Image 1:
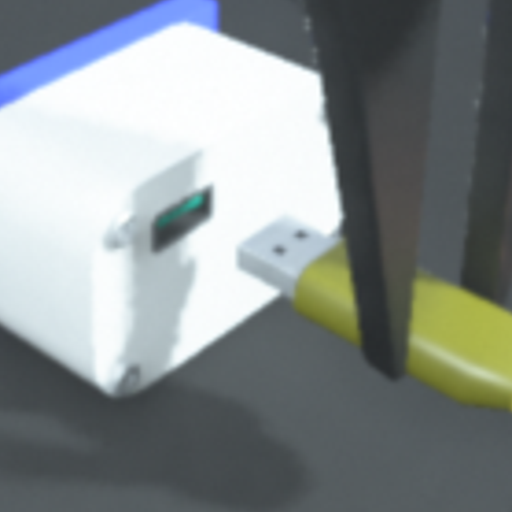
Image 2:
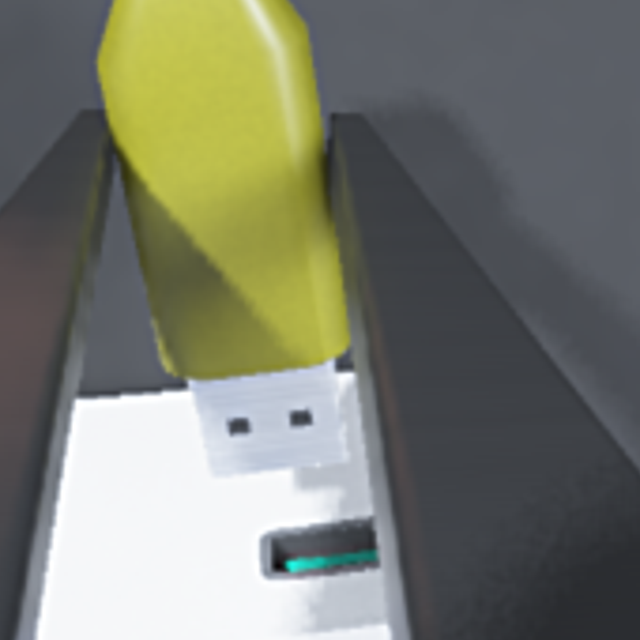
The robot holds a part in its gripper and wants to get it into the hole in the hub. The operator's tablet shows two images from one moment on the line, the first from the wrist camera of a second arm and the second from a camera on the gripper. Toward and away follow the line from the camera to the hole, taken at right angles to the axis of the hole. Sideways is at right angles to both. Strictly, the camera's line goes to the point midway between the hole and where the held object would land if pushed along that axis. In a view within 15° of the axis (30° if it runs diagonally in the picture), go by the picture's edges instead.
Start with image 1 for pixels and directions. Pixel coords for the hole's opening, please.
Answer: (183, 217)

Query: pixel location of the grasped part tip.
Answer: (259, 239)

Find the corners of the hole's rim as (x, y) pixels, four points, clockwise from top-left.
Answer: (156, 220), (210, 187), (210, 215), (156, 248)

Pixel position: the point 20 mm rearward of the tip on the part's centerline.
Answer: (368, 296)

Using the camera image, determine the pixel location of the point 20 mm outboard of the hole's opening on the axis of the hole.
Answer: (284, 269)

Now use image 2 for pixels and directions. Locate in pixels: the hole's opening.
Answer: (339, 547)

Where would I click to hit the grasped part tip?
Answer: (279, 457)

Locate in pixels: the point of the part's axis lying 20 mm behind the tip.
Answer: (243, 269)

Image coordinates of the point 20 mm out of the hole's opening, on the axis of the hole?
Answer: (317, 384)

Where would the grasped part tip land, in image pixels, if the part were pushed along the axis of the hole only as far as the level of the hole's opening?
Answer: (293, 548)

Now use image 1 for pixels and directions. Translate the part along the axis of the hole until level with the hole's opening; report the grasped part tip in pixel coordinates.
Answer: (201, 210)

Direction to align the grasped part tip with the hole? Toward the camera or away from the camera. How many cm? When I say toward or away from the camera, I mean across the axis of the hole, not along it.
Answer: 0.36 cm toward

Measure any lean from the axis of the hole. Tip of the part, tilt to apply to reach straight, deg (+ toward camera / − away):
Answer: -2.9°
